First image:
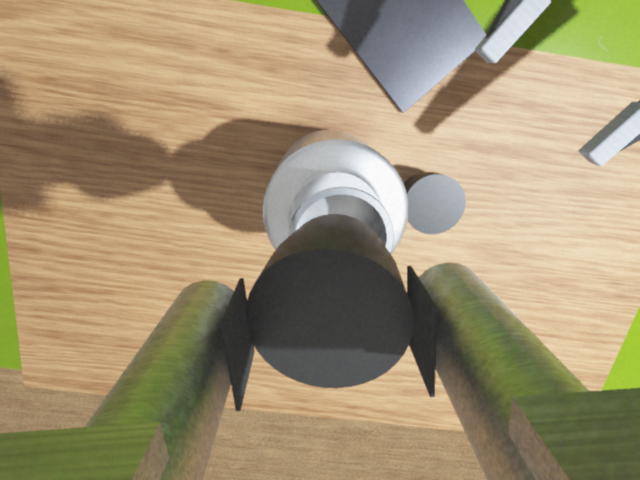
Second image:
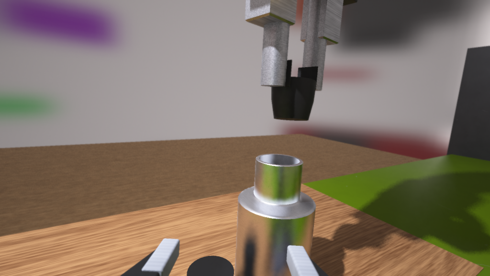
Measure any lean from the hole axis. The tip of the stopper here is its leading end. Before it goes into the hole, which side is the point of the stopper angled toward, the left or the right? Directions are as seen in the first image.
It's angled toward the right.
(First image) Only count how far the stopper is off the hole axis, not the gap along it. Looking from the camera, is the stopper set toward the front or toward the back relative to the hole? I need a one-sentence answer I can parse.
It is set toward the front.
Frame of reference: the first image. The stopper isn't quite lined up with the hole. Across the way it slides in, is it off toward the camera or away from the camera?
toward
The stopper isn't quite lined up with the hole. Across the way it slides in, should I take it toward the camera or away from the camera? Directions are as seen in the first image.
away
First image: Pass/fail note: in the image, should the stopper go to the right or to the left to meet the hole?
To the right
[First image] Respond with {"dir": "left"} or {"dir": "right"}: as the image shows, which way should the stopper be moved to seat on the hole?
{"dir": "right"}
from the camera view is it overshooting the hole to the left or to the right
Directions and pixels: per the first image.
to the left
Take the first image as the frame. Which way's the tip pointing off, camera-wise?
Toward the camera.
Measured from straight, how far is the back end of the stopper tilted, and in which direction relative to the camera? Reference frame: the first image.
4°, away from the camera
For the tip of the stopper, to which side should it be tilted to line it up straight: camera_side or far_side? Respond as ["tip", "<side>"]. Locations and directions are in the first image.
["tip", "far_side"]
